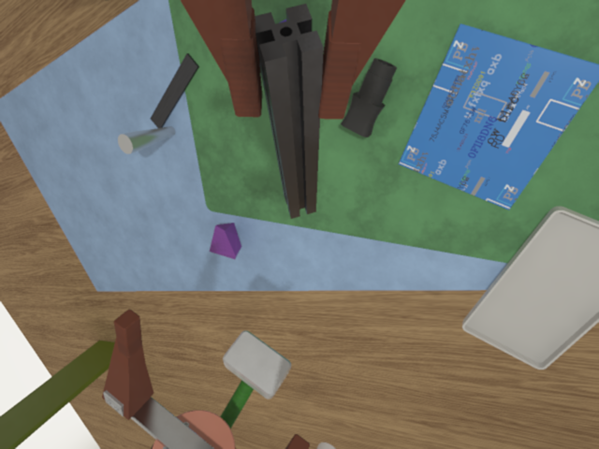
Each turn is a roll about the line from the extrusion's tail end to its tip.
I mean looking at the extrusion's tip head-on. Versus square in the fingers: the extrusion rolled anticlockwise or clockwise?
Clockwise
